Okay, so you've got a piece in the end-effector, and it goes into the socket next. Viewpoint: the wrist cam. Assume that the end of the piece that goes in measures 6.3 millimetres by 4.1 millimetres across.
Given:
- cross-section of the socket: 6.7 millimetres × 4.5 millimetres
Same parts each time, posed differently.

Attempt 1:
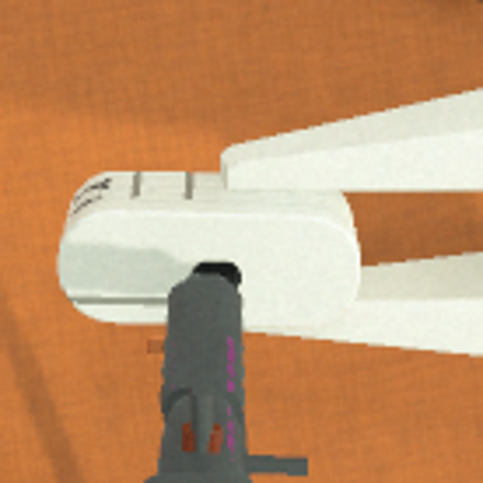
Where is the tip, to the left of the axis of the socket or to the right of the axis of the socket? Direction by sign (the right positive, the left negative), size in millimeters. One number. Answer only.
-1.5

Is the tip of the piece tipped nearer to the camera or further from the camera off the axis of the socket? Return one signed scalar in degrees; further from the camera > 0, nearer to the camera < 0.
0

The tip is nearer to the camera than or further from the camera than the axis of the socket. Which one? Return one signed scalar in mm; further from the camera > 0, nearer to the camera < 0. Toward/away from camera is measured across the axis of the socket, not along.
+0.2

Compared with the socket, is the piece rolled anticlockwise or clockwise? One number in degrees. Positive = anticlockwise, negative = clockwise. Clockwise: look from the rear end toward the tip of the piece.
0

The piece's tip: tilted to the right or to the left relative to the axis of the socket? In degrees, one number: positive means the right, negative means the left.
0

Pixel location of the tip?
x=205, y=286

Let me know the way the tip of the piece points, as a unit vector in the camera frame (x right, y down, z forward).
[0.02, -0.47, 0.88]

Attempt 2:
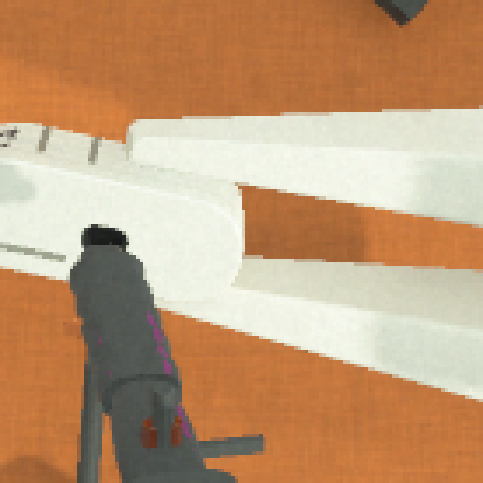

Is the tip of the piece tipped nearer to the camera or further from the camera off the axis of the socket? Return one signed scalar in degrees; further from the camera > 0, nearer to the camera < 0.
-2

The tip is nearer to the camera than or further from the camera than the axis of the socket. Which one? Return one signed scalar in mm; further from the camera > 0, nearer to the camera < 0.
-4.1

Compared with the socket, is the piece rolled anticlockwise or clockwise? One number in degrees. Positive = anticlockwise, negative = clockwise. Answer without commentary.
+12

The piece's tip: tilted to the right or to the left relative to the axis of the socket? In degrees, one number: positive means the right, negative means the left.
-13

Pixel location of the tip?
x=101, y=256

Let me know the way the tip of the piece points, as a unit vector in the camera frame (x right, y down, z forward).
[-0.20, -0.54, 0.82]

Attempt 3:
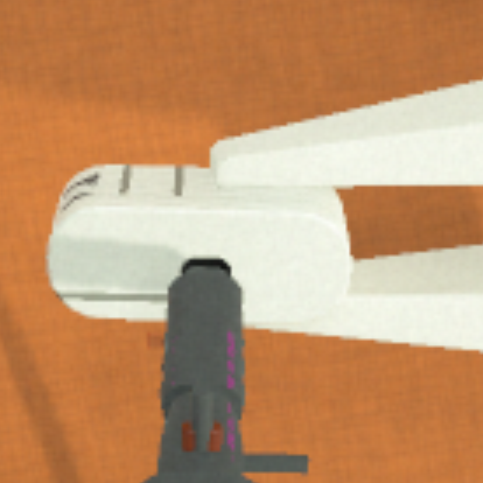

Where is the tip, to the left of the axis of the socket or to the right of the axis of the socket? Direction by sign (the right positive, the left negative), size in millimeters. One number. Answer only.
0.0

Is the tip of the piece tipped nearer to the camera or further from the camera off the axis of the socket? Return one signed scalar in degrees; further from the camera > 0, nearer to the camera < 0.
0

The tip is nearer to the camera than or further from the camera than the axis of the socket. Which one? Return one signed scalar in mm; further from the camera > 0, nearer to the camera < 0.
0.0

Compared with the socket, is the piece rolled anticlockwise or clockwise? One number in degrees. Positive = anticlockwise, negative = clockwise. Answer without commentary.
0

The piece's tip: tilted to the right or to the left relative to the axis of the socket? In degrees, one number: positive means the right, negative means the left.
0

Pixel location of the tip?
x=205, y=279

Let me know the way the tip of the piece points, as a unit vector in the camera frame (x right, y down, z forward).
[0.02, -0.49, 0.87]

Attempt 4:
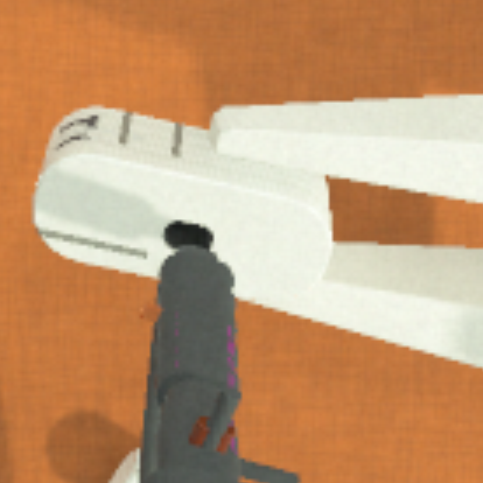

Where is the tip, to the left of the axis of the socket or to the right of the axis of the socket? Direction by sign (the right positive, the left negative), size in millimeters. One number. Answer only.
+1.4

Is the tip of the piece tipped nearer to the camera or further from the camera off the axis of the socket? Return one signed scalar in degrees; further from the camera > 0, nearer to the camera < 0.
+2

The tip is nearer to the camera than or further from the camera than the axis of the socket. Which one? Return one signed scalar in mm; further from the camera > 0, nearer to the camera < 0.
-0.1

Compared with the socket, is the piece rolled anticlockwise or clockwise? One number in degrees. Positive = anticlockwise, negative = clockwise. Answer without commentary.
-7

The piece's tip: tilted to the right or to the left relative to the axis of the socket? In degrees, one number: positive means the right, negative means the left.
-2

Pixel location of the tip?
x=196, y=258

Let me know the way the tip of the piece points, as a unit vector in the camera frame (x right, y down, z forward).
[0.00, -0.54, 0.84]

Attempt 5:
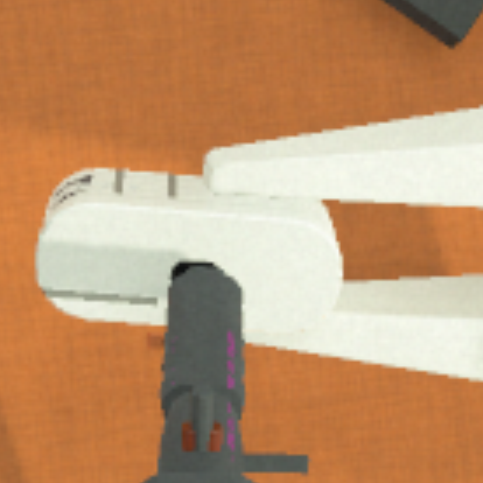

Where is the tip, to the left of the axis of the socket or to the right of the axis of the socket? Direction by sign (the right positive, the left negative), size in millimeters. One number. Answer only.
+1.4

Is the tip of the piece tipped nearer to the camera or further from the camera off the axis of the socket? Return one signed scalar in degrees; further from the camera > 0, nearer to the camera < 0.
-4

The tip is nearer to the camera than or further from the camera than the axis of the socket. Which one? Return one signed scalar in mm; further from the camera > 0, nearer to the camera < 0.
+0.2

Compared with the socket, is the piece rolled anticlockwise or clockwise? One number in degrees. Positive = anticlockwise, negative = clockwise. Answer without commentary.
+4

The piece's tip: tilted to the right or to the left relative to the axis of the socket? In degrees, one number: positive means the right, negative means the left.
+1

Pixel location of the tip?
x=205, y=279

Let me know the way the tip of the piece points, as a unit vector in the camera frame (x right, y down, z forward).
[0.02, -0.49, 0.87]

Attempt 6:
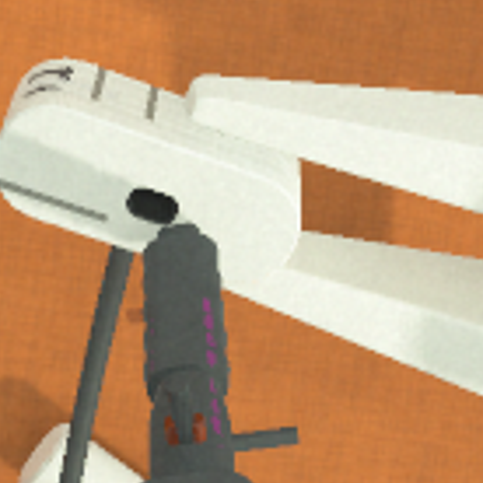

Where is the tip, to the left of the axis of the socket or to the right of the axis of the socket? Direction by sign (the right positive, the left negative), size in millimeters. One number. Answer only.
+4.3

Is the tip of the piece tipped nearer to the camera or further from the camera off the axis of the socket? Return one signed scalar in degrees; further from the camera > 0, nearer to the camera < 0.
-1

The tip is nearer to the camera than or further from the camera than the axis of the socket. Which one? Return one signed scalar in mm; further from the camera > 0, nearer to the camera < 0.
+3.9

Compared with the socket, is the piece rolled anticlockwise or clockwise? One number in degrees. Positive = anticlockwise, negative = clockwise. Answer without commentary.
+28

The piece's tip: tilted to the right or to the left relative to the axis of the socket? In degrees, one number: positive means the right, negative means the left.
-5

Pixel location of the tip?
x=179, y=235

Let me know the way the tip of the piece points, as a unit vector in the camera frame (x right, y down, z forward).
[-0.04, -0.59, 0.81]

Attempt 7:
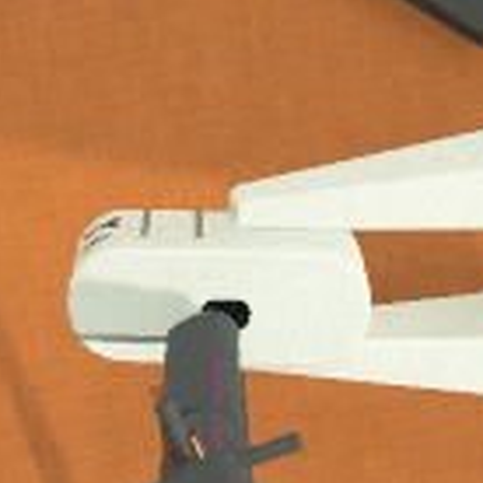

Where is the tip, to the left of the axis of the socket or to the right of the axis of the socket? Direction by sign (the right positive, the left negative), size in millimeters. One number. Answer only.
-3.4

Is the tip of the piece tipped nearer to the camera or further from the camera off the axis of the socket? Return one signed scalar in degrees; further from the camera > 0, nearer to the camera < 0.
+4

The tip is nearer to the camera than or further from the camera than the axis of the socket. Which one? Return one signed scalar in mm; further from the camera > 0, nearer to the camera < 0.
+1.6

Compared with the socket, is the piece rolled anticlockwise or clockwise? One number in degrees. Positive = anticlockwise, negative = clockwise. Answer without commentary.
+23

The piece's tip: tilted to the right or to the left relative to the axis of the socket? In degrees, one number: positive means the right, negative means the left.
0

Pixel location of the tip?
x=202, y=325

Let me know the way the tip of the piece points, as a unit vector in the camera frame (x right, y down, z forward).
[0.01, -0.38, 0.92]

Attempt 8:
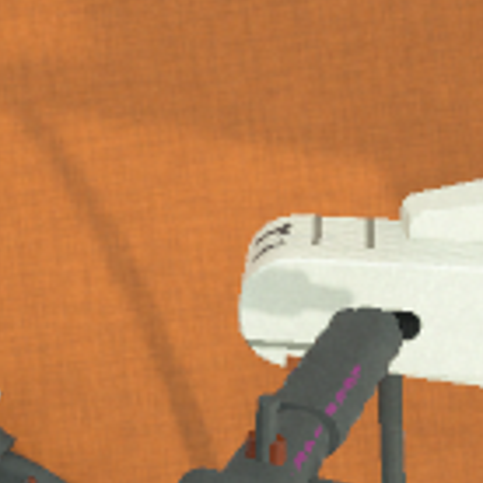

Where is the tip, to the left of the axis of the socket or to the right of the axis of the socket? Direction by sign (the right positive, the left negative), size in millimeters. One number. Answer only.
-2.9

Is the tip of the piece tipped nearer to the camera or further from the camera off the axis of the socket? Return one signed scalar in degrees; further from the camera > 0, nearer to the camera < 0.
+5

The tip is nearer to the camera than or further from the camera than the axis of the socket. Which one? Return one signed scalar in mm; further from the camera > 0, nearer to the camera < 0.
-3.5

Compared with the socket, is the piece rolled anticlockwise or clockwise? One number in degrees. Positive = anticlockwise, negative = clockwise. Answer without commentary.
-1

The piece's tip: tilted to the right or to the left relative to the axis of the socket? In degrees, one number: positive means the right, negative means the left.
+16

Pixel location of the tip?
x=375, y=320

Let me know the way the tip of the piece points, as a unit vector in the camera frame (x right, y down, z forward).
[0.38, -0.39, 0.84]
